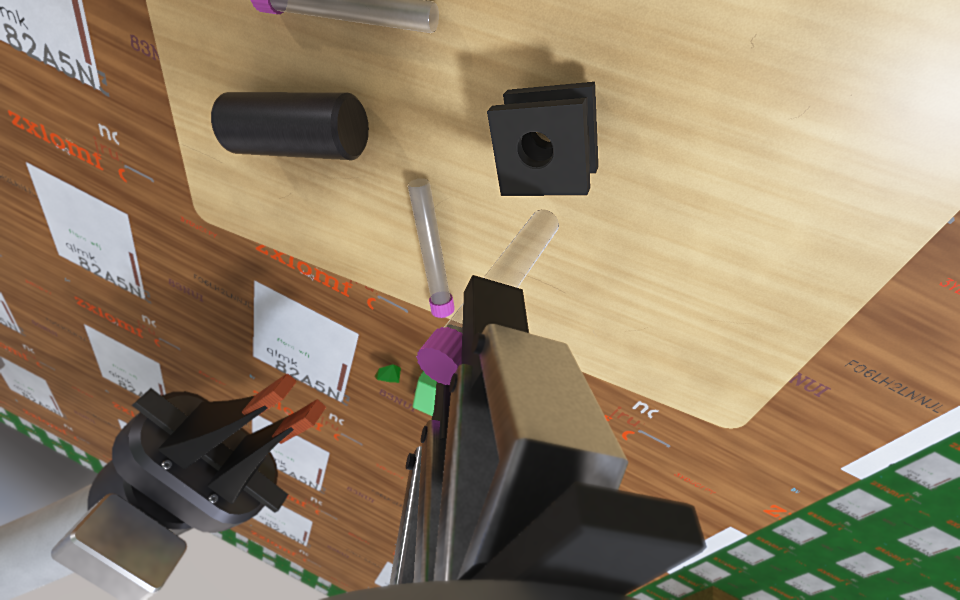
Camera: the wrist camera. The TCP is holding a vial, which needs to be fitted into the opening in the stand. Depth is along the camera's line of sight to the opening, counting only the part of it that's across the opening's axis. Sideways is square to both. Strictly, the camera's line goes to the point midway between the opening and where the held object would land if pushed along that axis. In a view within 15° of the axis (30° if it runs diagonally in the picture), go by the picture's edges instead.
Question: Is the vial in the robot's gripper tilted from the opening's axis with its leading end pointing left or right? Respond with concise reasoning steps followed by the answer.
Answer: Leading end at [545, 221]
50 mm back along its center line: [488, 299]
If it were straight, that would be at [507, 301]
The difference has a component of 17.4 px left
At about 3.22 px/mm, that's 17.4 / 3.22 = 5.4 mm
Its rear end leans asin(5.4 / 50) = 6° that way, so its leading end points right
=> right

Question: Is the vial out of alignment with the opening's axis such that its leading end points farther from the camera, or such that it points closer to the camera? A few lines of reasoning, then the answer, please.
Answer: Leading end at [545, 221]
50 mm back along its center line: [488, 299]
If it were straight, that would be at [507, 301]
The difference has a component of 8.9 px farther from the camera
At about 2.38 px/mm, that's 8.9 / 2.38 = 3.7 mm
Its rear end leans asin(3.7 / 50) = 4° that way, so its leading end points closer to the camera
=> closer

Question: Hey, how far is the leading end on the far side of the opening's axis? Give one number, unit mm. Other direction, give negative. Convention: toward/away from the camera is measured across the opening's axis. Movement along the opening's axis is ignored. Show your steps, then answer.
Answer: Leading end at [545, 221], opening at [534, 150]
Gap along the axis ≈ 11.2 mm
Pushed straight in, it lands at [552, 207]
Its miss has a component of 41.2 px farther from the camera
Scale that way ≈ 2.38 px/mm
Offset = 41.2 / 2.38 = 17.3 mm
=> 17.3

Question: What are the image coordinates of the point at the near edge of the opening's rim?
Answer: [542, 134]

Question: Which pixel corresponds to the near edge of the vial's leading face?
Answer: [551, 211]

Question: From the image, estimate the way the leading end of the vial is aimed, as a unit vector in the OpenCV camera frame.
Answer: [0.45, -0.59, 0.67]

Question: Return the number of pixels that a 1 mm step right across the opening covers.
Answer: 2.7

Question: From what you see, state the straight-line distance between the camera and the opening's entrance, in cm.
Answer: 19.7 cm

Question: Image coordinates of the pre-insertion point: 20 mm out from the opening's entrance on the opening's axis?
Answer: [519, 173]

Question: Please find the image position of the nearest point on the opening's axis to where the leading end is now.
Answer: [526, 162]
